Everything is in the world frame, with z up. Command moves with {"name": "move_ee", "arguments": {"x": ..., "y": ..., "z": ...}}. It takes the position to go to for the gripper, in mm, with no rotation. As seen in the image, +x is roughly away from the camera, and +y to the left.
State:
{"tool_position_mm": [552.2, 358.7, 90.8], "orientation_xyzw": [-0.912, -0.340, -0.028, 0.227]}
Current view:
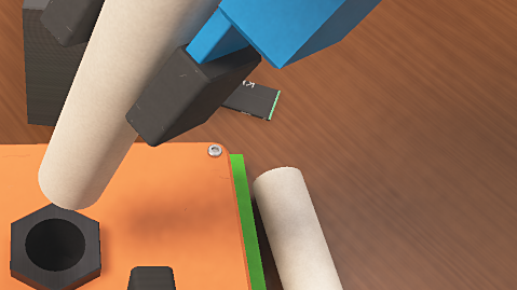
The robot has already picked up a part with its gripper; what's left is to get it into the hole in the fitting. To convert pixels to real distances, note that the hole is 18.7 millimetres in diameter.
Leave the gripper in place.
{"name": "move_ee", "arguments": {"x": 552.2, "y": 358.7, "z": 90.8}}
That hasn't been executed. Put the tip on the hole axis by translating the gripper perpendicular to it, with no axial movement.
{"name": "move_ee", "arguments": {"x": 549.4, "y": 362.9, "z": 90.8}}
